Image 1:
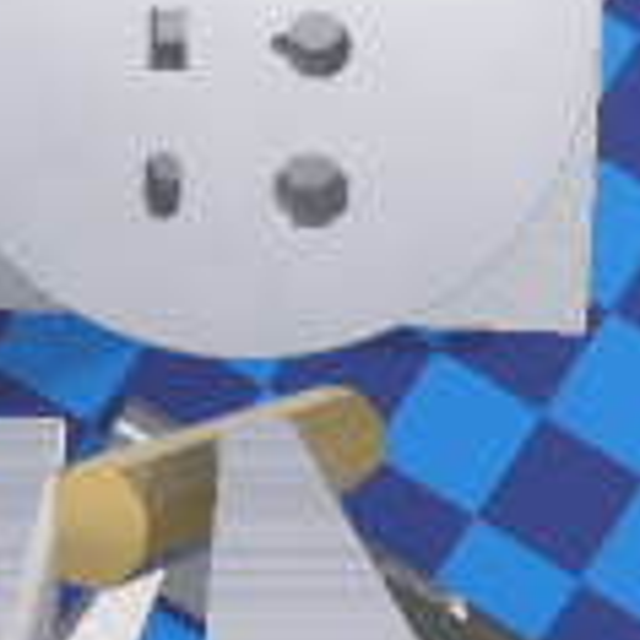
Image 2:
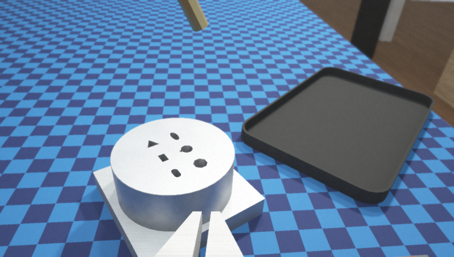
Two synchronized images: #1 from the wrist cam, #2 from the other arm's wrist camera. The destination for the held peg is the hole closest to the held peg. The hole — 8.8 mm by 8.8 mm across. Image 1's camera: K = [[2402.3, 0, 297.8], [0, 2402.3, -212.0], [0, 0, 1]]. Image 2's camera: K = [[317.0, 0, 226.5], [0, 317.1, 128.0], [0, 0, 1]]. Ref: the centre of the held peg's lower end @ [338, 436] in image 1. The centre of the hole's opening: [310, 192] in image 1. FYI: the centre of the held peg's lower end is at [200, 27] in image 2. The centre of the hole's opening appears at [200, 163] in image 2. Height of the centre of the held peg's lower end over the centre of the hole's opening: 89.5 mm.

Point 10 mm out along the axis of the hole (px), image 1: [311, 212]
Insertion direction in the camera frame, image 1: [-0.01, -0.08, 1.00]
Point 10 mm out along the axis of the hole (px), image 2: [200, 151]
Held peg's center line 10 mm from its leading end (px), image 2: [191, 9]
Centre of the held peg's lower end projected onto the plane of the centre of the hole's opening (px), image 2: [200, 161]
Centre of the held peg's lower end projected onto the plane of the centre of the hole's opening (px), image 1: [320, 183]
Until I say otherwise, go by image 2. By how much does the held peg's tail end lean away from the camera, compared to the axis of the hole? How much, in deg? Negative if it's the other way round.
-6
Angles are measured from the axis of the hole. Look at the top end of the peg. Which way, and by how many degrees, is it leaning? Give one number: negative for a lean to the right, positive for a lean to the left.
+26°
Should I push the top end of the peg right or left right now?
Right
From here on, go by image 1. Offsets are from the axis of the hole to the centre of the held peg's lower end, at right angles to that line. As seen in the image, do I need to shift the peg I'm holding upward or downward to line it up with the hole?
downward
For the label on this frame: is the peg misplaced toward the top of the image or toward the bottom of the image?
Top
